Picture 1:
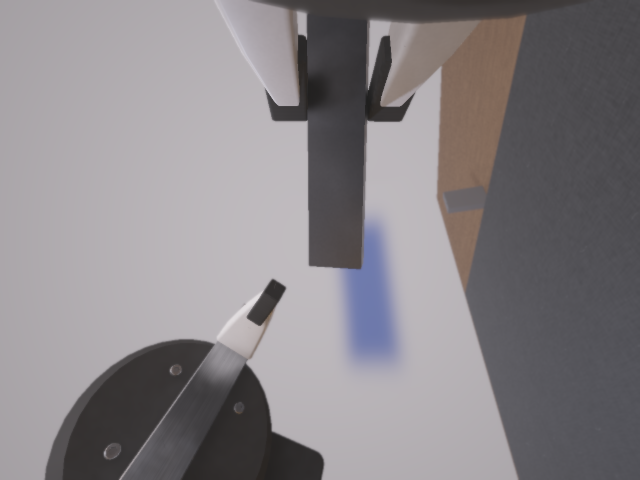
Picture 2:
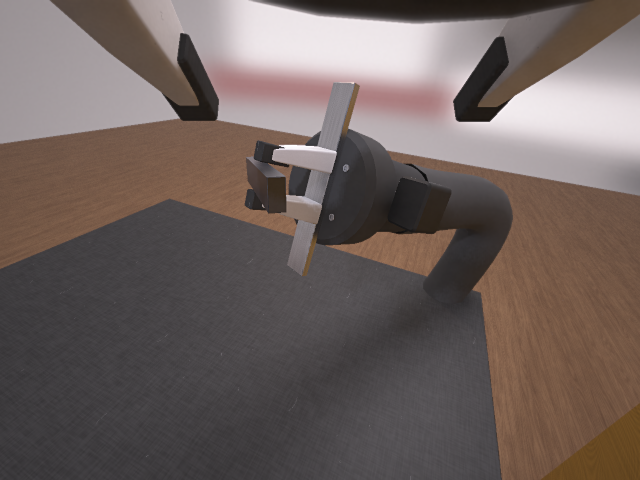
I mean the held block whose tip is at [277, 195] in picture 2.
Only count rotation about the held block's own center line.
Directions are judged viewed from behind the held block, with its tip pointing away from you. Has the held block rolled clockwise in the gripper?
Yes

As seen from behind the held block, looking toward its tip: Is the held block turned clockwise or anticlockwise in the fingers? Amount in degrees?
Clockwise, 15°

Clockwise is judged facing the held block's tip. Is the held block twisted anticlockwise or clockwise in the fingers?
Anticlockwise
